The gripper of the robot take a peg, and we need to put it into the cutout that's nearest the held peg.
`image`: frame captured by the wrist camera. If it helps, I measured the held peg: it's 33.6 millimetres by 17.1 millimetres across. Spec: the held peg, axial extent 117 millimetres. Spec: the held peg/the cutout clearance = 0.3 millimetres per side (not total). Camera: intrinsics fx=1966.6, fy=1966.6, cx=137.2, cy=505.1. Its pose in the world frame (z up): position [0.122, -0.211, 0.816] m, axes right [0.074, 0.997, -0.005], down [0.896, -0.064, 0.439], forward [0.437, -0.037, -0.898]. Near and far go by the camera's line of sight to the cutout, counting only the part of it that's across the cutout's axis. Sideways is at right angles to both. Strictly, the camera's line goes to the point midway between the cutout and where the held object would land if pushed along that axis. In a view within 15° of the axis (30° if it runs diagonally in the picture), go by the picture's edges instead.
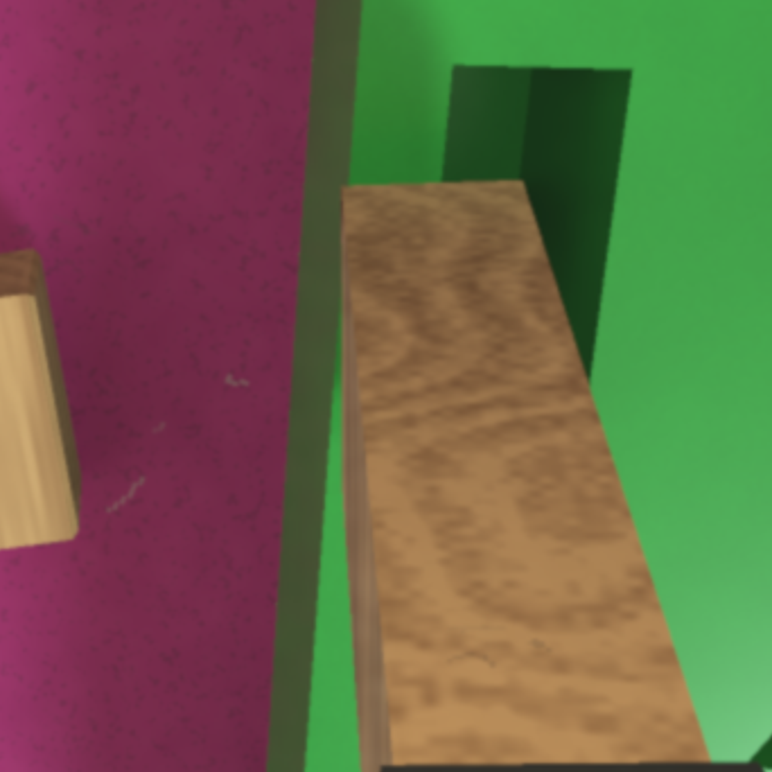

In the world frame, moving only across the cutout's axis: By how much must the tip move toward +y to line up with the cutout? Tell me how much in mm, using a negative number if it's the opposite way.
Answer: +10.8
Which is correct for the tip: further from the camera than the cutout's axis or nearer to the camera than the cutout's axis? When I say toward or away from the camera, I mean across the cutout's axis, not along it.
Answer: Further
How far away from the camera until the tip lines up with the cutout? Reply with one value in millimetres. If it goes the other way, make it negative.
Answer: -3.1
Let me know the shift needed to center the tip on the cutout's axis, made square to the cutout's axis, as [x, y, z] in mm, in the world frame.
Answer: [-7.6, 10.8, 0.0]
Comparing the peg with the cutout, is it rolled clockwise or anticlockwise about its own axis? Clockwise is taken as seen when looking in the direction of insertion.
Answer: Anticlockwise
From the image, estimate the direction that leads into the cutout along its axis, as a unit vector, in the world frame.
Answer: [0.00, 0.00, -1.00]
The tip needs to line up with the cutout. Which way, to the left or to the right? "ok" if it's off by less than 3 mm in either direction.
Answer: Right
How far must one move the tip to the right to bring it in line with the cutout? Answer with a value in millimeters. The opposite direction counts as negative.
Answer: +12.9
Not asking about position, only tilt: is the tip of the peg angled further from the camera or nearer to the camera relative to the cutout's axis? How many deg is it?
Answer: Nearer, 1.4°
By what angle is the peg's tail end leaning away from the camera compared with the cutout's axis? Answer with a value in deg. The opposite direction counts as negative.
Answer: +1.4
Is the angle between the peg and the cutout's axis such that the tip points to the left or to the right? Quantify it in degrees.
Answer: Right, 4.1°
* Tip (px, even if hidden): (427, 341)
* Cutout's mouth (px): (523, 234)
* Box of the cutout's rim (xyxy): [421, 64, 632, 392]
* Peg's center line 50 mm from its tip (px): (472, 607)
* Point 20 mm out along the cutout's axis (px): (560, 302)
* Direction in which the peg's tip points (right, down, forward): [0.06, -0.49, 0.87]
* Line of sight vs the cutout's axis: 21.0°
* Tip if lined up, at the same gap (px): (537, 260)
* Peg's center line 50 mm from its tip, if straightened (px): (510, 577)
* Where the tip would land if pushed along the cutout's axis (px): (417, 312)
